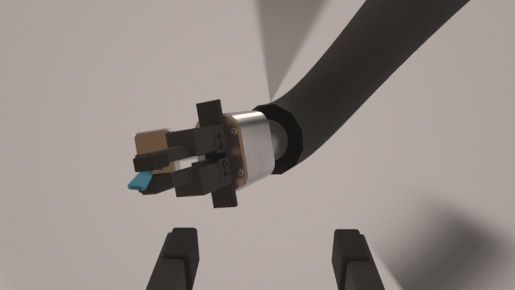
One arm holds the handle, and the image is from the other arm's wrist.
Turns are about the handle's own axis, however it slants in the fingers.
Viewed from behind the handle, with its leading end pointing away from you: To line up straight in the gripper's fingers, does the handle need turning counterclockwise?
No

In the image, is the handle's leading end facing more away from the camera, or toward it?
Toward
